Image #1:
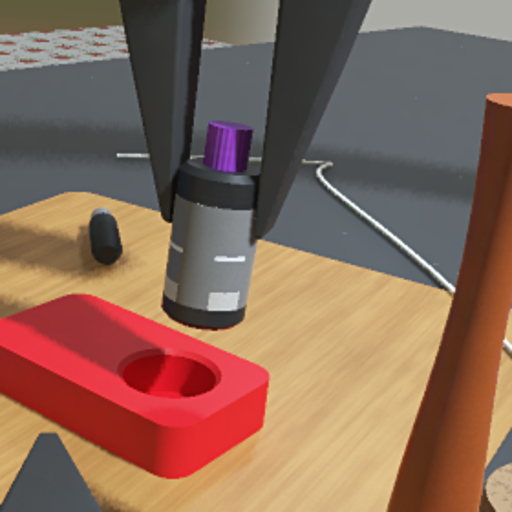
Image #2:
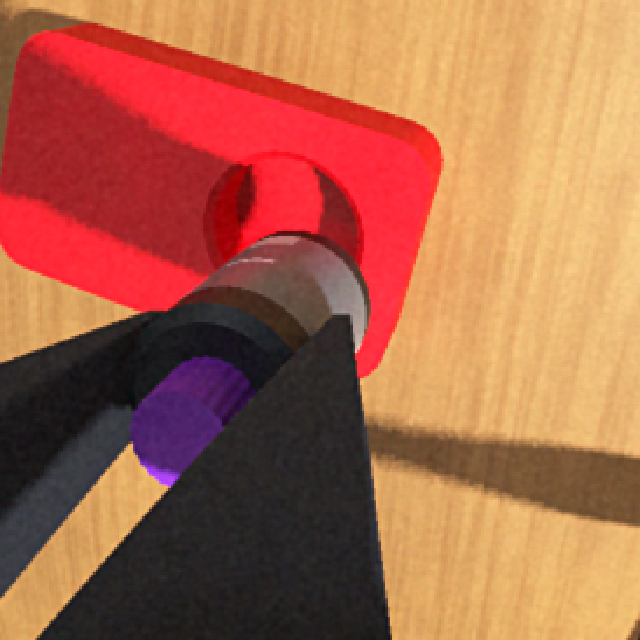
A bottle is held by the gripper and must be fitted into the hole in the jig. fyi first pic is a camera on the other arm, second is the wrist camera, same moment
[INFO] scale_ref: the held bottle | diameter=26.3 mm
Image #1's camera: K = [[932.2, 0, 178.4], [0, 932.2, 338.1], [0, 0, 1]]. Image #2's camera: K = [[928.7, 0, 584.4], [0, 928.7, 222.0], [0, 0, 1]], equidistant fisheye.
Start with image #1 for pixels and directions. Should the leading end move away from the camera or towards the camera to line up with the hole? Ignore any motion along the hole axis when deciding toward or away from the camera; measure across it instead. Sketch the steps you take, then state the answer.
Image #1: leading end at (201, 316), hole at (169, 371)
Image #2: leading end at (301, 299), hole at (281, 235)
Let g be the gap along the axis, d the offset away from image #1's camera, and s the offset to the right in image #1
s ≈ 9.0 mm
In image #1 it looks 18.0 mm out along the axis: 0.88 g + 0.47 d - 0.01 s = 18.0
In image #2 it looks 10.4 mm across the axis (down is positive): -0.91 d + 0.41 s = 10.4
Solving: g = 24.5 mm, d = -7.4 mm
So: away
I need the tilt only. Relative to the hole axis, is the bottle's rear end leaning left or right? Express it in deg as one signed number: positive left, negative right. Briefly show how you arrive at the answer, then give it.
Leading end at (201, 316)
50 mm back along its center line: (225, 159)
If it were straight, that would be at (216, 160)
The difference has a component of 10.0 px right
At about 3.42 px/mm, that's 10.0 / 3.42 = 2.9 mm
Its rear end leans asin(2.9 / 50) = 3° that way, so its leading end points left
So: -3
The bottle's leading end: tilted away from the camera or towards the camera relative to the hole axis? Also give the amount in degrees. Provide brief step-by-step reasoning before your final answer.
If it were straight, the bottle would be seen about 65° from end-on
It's seen about 70° from end-on
Its rear end leans 70 - 65 = 5° away from the camera, so its leading end points towards the camera
So: 5 deg towards
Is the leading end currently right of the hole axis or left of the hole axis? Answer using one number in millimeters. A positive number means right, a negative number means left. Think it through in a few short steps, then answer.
Leading end at (201, 316), hole at (169, 371)
Gap along the axis ≈ 24.5 mm
Pushed straight in, it lands at (195, 384)
Its miss has a component of 27.2 px right
Scale that way ≈ 3.04 px/mm
Offset = 27.2 / 3.04 = 8.9 mm
So: 8.9
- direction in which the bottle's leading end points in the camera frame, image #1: [-0.13, 0.92, 0.37]
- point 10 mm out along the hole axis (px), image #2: (266, 251)
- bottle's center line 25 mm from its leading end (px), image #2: (260, 346)
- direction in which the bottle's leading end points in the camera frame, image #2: [-0.04, -0.20, 0.98]
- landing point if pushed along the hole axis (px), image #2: (334, 255)
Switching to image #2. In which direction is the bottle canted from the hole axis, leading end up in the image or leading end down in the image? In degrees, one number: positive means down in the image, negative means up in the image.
5
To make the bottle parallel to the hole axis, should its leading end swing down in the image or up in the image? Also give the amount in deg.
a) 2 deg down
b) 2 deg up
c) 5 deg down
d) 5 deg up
d
